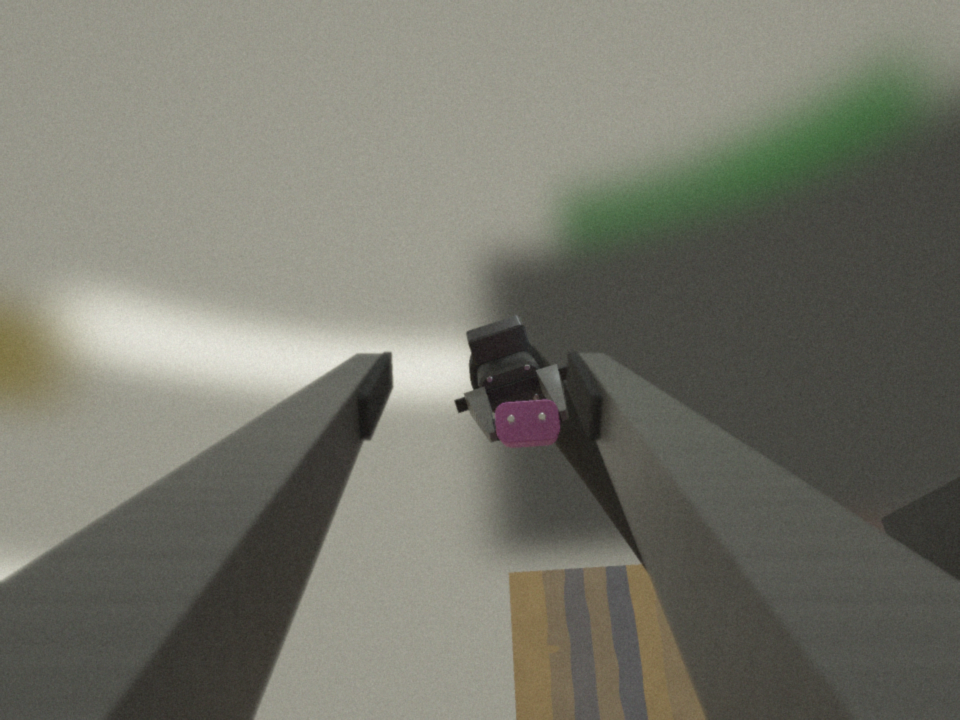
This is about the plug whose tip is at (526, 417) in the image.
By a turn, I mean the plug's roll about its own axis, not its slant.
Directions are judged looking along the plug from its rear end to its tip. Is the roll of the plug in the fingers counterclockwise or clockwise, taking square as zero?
counterclockwise
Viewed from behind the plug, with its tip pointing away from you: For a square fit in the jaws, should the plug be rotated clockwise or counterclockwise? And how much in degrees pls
clockwise, 13 deg
